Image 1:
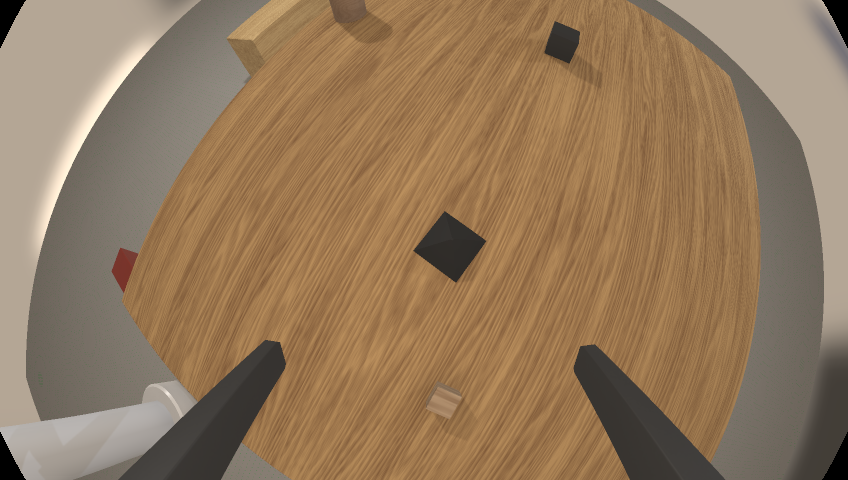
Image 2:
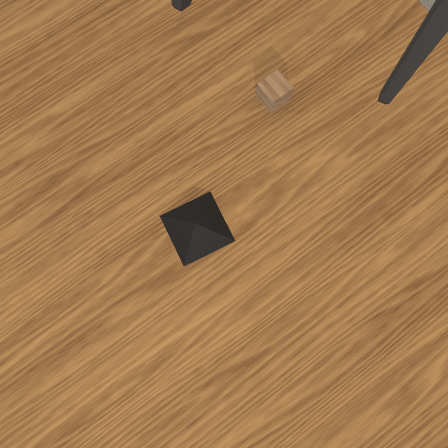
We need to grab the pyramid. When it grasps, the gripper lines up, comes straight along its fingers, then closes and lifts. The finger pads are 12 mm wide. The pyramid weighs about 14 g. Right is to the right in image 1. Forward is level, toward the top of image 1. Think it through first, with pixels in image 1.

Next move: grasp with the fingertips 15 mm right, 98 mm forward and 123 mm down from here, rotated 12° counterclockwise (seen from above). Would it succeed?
Open fingertips: (386, 222) and (507, 200)
Their height above the table: 24 mm
Way in: clear.
Between the pads: nothing. They close 10 mm to the side of it.
Answer: No.
